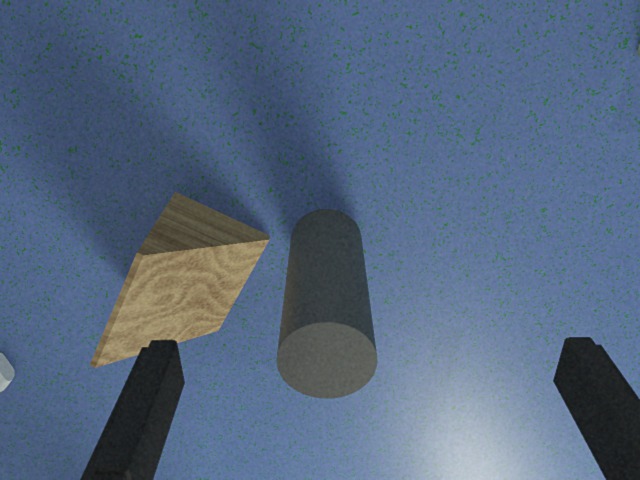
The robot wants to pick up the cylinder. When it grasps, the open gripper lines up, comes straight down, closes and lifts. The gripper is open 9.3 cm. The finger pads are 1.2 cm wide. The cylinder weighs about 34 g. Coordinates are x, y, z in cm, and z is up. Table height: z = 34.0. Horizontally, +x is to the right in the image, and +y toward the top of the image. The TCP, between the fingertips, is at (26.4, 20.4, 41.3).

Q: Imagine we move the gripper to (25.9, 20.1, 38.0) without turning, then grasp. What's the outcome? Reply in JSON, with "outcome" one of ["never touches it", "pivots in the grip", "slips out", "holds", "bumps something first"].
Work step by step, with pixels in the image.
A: Open fingertips: (190, 292) and (494, 290)
Their height above the table: 4.0 cm
Way in: clear.
The fingers overlap it by 2.6 cm from their tips.
Width at the pads: 2.7 cm
Once gripped, the pads press on it head-on.
Weight: about 34 g
Center of mass: (326, 290), 0.5 cm horizontally from the middle of where it's gripped
The pads can hold that.
Answer: {"outcome": "holds"}
